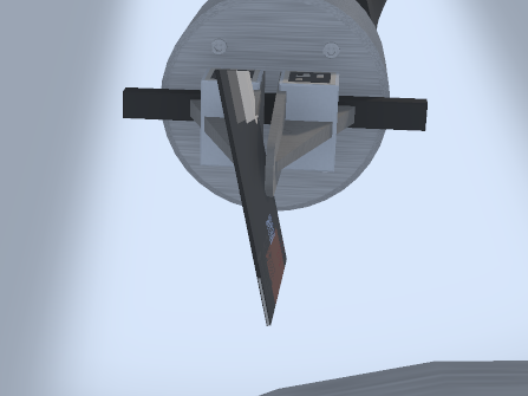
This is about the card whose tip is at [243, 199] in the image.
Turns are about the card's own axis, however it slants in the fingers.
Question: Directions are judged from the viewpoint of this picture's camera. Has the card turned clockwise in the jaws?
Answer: no

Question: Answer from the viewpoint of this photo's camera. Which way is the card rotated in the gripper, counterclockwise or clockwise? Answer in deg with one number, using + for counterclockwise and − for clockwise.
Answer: 14

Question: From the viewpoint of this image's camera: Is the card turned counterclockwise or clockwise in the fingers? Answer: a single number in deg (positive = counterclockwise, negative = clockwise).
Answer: 14
